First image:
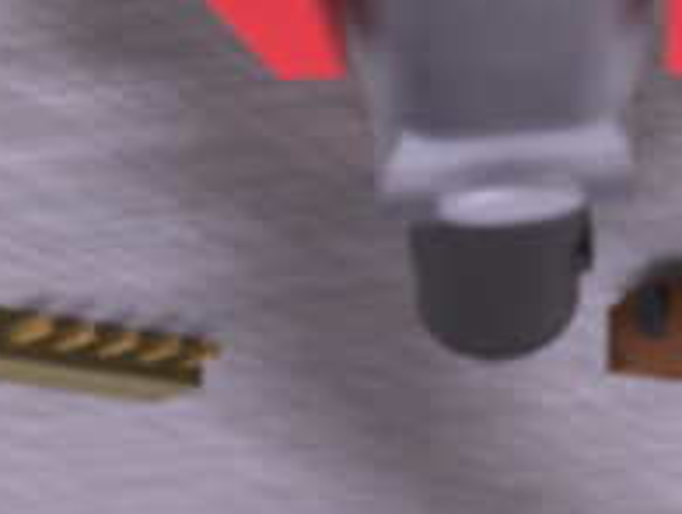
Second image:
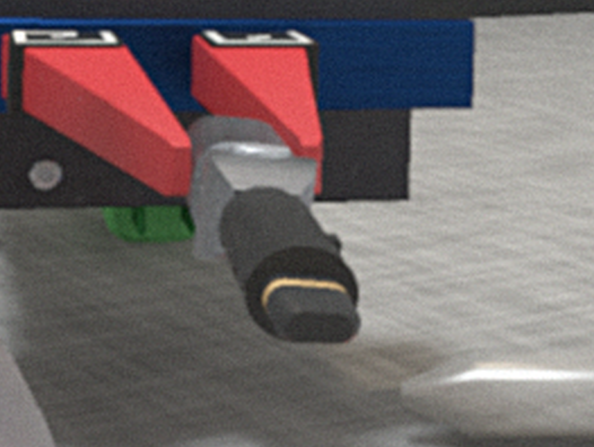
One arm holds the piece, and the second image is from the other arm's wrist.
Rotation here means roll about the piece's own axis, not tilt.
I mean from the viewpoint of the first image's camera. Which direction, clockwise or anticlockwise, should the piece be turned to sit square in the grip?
clockwise
